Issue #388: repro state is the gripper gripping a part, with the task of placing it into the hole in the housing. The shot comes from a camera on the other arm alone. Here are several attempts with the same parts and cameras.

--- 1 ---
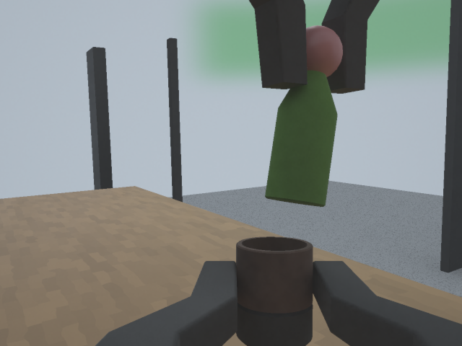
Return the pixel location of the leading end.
(294, 202)

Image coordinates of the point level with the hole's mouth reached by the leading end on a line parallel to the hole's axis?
(294, 243)

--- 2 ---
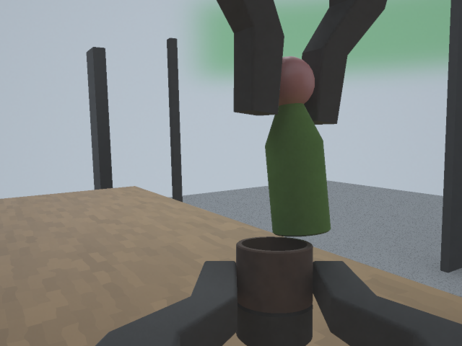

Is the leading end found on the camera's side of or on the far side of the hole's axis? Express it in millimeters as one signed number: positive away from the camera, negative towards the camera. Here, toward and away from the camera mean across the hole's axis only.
5.8

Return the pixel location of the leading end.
(301, 231)

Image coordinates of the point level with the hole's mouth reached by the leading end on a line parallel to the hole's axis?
(301, 240)

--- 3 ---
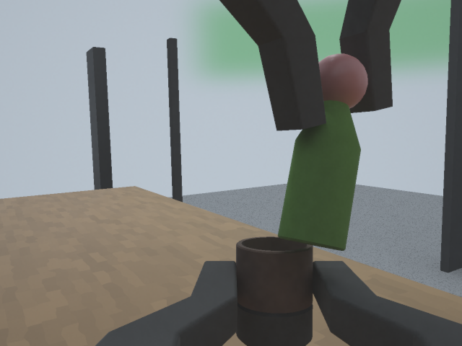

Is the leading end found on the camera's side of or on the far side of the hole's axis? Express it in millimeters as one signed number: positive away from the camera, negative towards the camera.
-11.6

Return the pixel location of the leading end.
(310, 244)

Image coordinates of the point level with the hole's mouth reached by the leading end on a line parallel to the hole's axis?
(310, 253)

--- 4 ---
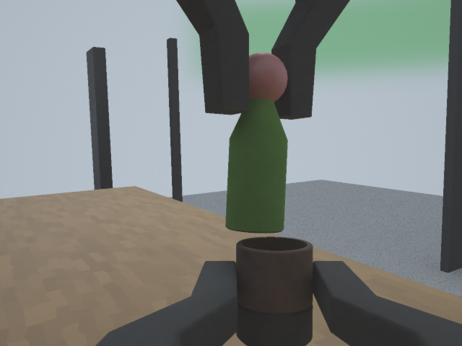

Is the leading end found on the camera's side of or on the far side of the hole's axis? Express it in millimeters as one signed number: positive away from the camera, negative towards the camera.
2.7

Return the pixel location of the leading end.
(254, 229)

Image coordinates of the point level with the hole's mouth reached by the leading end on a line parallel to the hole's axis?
(254, 241)

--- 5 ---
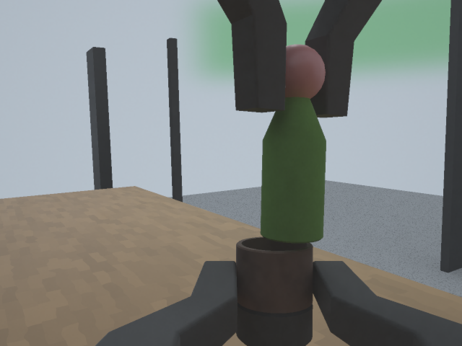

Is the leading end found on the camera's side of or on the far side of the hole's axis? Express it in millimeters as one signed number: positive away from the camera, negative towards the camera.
-3.7

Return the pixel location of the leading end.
(291, 236)

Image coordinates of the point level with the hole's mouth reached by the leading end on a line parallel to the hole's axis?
(291, 246)

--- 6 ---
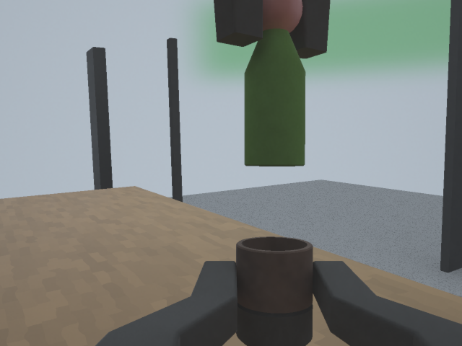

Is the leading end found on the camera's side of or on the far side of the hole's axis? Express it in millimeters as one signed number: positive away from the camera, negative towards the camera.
0.0

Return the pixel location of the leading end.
(274, 166)

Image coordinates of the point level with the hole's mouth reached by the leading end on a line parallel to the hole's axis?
(274, 243)

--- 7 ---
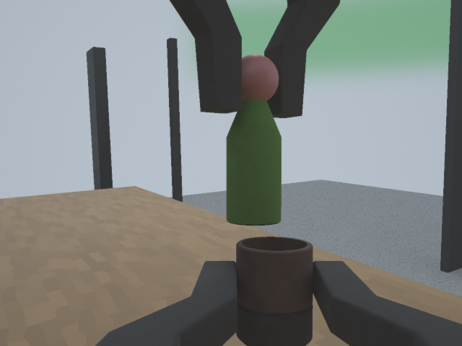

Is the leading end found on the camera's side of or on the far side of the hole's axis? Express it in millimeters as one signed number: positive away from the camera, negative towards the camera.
10.8

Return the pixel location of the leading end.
(253, 221)

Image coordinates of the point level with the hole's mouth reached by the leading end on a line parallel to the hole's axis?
(253, 236)

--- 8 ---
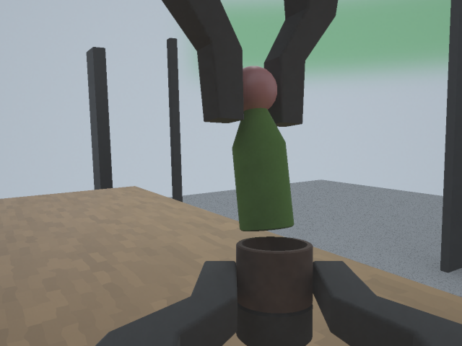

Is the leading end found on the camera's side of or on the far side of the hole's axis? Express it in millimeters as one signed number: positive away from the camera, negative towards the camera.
11.7

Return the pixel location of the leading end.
(266, 228)

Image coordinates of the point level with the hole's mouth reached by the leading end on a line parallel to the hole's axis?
(266, 236)
